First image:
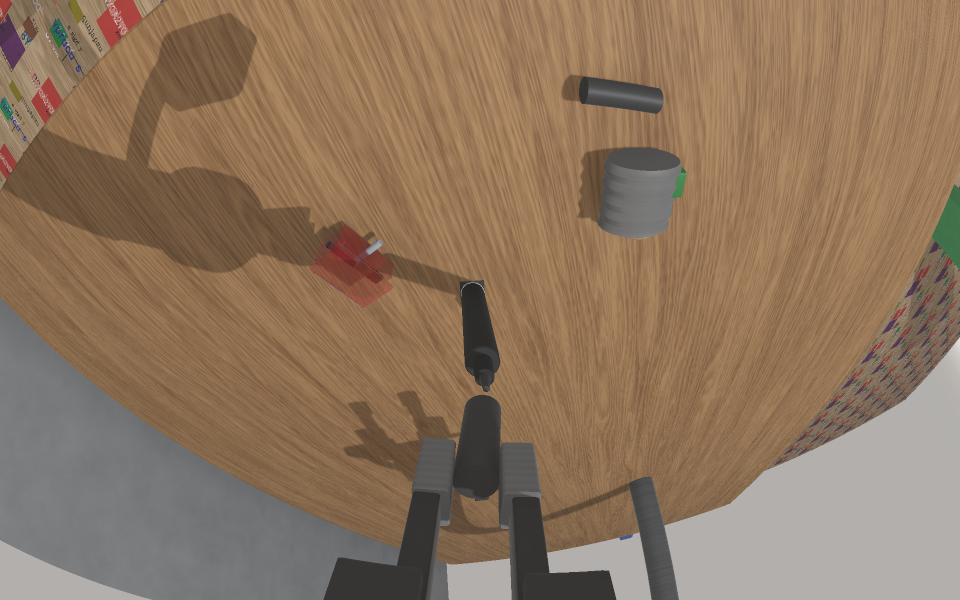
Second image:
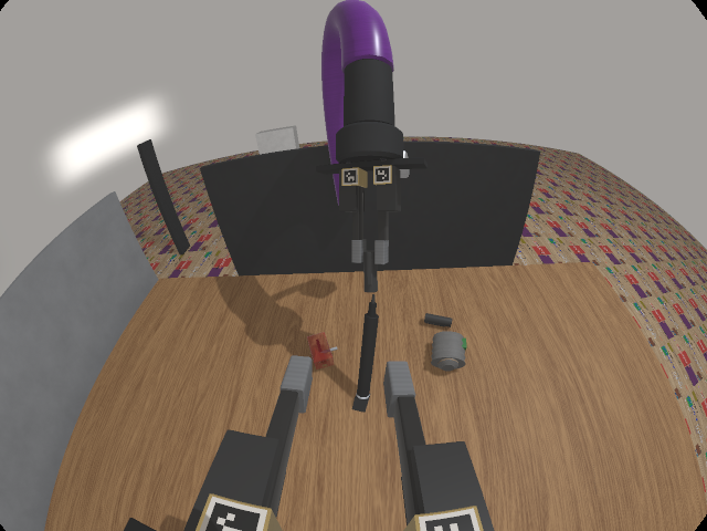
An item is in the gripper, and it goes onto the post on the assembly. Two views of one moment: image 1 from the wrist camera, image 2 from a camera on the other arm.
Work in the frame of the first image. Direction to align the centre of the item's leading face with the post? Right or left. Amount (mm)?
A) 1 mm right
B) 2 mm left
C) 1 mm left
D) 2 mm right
D

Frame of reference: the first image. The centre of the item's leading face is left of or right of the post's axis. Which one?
Left
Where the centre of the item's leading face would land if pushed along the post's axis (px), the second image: [370, 295]
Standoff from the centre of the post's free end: 5 mm
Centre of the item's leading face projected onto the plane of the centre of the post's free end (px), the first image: [481, 403]
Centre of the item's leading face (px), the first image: [482, 410]

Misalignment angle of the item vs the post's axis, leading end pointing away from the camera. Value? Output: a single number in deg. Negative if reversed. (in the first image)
1
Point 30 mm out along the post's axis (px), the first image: [493, 437]
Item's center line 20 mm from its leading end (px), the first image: [479, 442]

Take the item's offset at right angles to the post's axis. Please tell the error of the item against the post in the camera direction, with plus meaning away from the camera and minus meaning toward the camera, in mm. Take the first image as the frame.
+6 mm

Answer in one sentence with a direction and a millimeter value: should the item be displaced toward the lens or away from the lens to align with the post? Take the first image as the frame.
It should be displaced 6 mm toward the lens.
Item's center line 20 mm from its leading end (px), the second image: [370, 271]
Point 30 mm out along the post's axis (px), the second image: [376, 265]

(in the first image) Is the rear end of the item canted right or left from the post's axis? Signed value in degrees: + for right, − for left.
-6

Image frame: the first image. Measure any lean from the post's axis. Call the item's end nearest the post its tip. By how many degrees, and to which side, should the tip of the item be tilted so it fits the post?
6° to the left
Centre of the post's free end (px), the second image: [373, 294]
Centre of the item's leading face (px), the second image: [370, 291]
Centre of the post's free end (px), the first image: [486, 389]

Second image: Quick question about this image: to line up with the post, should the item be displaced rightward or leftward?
It should be displaced rightward.
